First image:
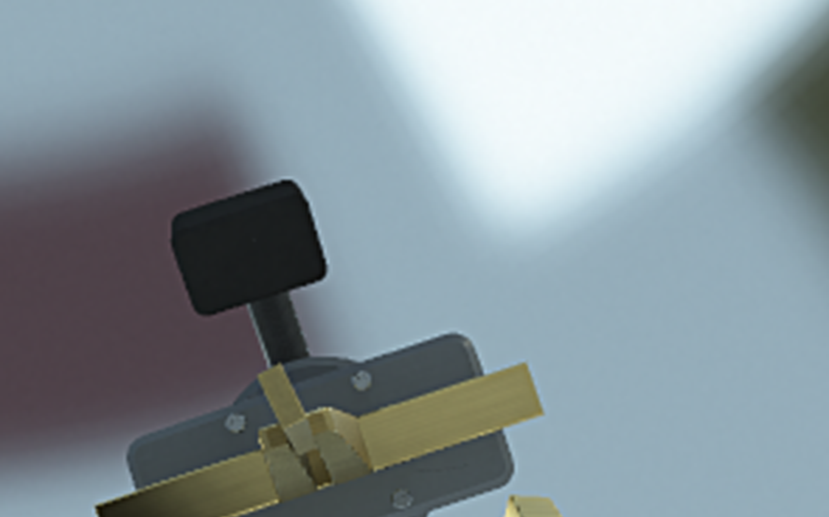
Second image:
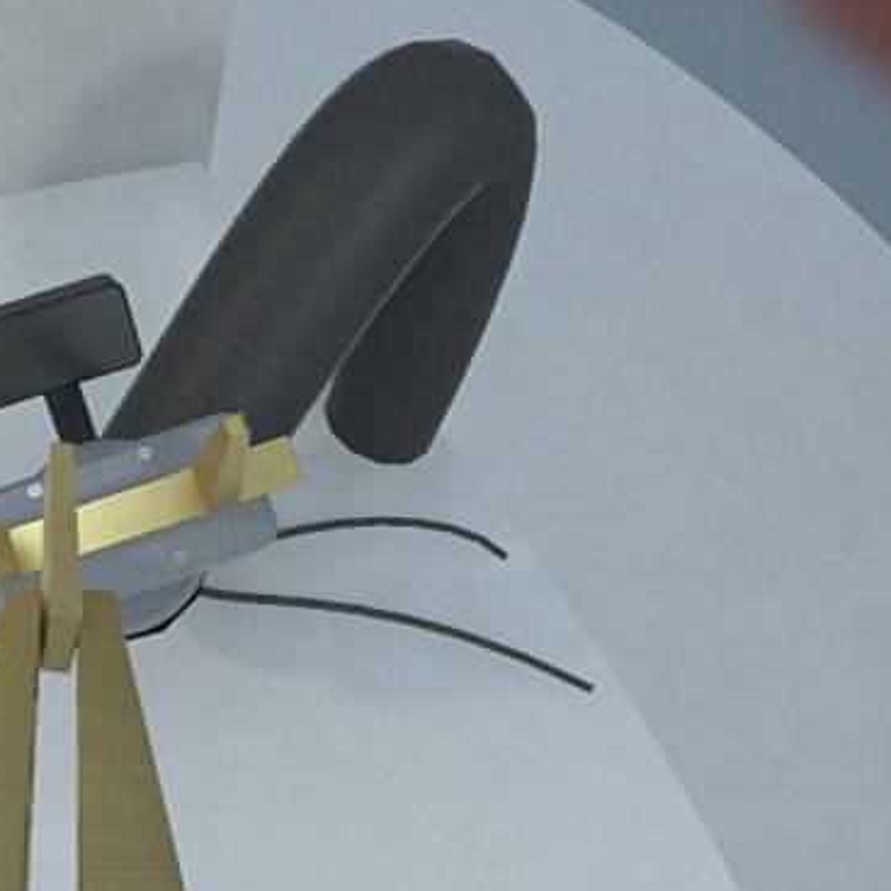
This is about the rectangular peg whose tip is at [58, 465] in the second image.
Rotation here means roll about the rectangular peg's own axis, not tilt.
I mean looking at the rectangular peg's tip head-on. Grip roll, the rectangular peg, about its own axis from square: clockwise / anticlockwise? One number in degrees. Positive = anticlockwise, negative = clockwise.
+8

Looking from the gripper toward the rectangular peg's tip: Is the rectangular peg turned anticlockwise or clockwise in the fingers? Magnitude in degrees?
clockwise, 8°
